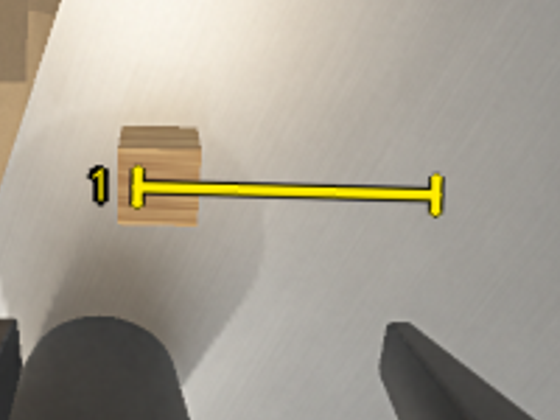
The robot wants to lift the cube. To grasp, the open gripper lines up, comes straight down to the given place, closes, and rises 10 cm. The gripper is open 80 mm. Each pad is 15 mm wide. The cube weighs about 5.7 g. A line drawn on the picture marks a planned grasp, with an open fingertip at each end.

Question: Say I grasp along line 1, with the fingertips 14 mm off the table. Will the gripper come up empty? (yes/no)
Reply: yes
